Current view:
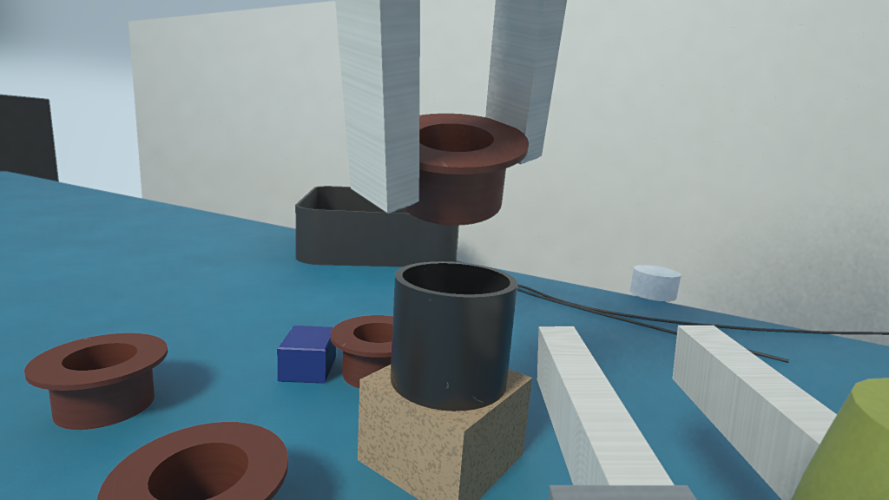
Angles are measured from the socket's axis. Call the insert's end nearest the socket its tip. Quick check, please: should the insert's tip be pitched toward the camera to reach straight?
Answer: Yes

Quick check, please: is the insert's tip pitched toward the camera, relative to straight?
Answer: No

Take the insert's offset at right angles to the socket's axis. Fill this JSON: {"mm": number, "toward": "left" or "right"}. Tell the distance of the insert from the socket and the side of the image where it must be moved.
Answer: {"mm": 3, "toward": "right"}

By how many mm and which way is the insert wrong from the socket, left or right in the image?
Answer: 3 mm left

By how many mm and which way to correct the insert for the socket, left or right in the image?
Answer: 3 mm right

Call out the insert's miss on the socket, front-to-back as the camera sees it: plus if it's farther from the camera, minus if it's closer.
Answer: +3 mm

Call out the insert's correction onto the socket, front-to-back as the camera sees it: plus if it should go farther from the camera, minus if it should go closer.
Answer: -3 mm
